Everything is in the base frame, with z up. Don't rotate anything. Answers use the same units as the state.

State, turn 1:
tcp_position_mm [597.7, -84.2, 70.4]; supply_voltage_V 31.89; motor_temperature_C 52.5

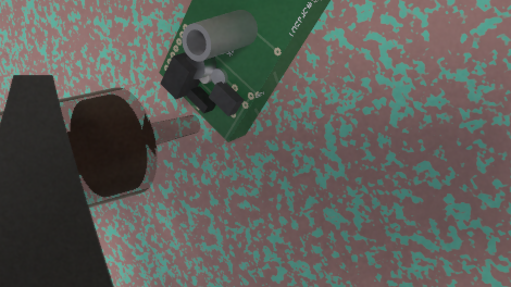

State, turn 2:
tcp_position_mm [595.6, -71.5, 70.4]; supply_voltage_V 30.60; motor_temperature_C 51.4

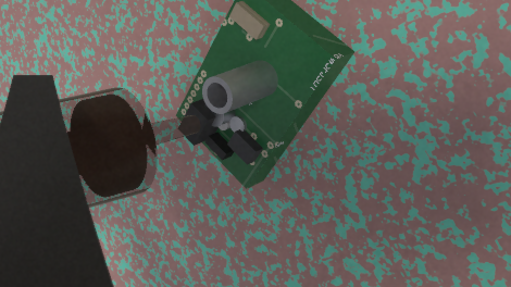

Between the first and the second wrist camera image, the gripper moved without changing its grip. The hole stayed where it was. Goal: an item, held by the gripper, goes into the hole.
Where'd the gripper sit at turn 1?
[597.7, -84.2, 70.4]
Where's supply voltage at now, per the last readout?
30.60 V
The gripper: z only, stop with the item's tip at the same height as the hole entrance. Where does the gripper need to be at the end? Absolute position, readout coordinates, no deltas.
[595.6, -71.5, 60.2]
